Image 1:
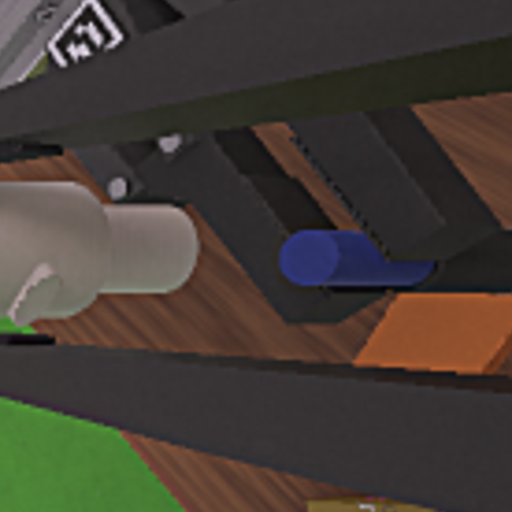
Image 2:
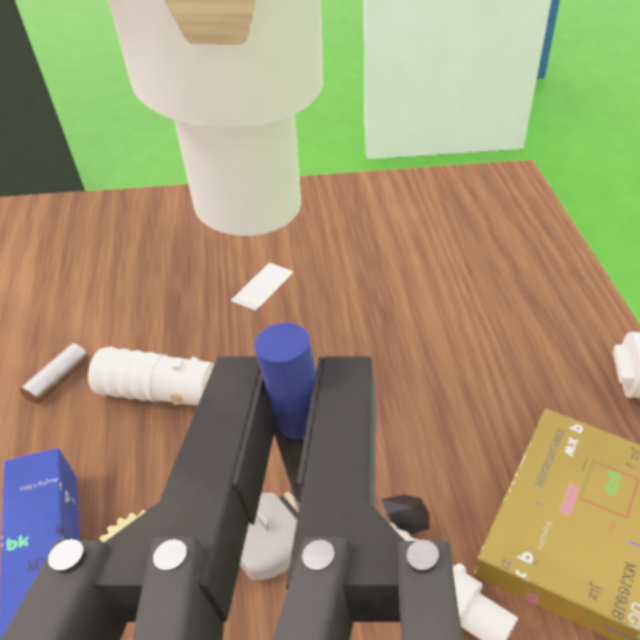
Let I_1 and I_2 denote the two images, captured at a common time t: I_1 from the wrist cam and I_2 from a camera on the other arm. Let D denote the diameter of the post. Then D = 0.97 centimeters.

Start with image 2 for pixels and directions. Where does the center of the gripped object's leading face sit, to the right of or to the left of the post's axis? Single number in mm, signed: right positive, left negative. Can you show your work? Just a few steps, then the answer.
Leading end at [248, 203], post at [282, 341]
Gap along the axis ≈ 30.0 mm
Pushed straight on, it lands at [285, 349]
Its miss has a component of 1.8 px right
Scale that way ≈ 5.81 px/mm
Offset = 1.8 / 5.81 = 0.3 mm
So: 0.3

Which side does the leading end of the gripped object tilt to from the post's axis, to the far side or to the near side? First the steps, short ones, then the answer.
If it were straight, the gripped object would be seen about 57° from end-on
It's seen about 53° from end-on
Its rear end leans 57 - 53 = 4° to the near side, so its leading end points to the far side
So: Far side

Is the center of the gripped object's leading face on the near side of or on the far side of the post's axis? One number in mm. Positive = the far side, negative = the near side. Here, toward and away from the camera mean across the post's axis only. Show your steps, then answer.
Image 2: leading end at [248, 203], post at [282, 341]
Image 1: leading end at [162, 249], post at [308, 257]
Let g be the gap along the axis, d the offset away from image 2's camera, and s the offset to the right in image 2
s ≈ 0.3 mm
In image 2 it looks 20.1 mm out along the axis: 0.72 g + 0.7 d = 20.1
In image 1 it looks 18.7 mm out along the axis: 0.57 g - 0.69 d + 0.44 s = 18.7
Solving: g = 30.0 mm, d = -2.1 mm
So: -2.1

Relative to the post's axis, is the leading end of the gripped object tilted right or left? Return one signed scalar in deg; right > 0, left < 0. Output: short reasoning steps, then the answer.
Leading end at [248, 203]
20 mm back along its center line: [228, 65]
If it were straight, that would be at [212, 59]
The difference has a component of 14.3 px right
At about 8.68 px/mm, that's 14.3 / 8.68 = 1.6 mm
Its rear end leans asin(1.6 / 20) = 5° that way, so its leading end points left
So: -5

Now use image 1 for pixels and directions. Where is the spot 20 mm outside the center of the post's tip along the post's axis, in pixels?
[219, 255]

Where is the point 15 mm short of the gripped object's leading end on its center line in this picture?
[81, 249]

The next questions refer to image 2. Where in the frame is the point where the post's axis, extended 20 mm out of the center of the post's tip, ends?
[258, 251]

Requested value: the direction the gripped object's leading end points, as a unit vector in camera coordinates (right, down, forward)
[-0.11, 0.62, 0.77]

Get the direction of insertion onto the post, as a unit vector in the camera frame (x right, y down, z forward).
[0.00, 0.67, 0.74]

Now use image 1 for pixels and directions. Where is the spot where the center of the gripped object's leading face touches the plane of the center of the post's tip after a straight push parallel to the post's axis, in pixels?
[297, 252]

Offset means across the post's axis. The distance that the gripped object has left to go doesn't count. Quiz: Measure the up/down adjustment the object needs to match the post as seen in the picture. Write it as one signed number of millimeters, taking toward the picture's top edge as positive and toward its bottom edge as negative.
-0.8 mm

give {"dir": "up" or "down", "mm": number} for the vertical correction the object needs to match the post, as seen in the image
{"dir": "down", "mm": 0.8}
